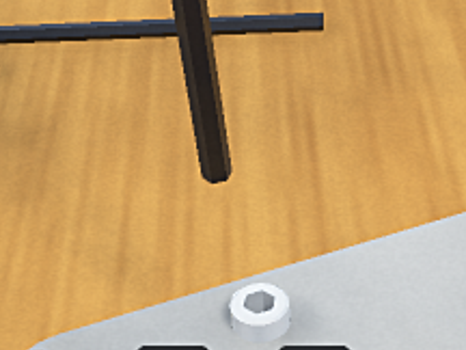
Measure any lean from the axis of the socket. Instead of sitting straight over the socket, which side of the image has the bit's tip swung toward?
Right
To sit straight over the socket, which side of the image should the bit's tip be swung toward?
Left
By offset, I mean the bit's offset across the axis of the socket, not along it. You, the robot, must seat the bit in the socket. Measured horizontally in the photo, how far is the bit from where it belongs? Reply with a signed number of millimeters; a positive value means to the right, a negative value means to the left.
-3.9 mm
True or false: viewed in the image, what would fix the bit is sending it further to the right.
True
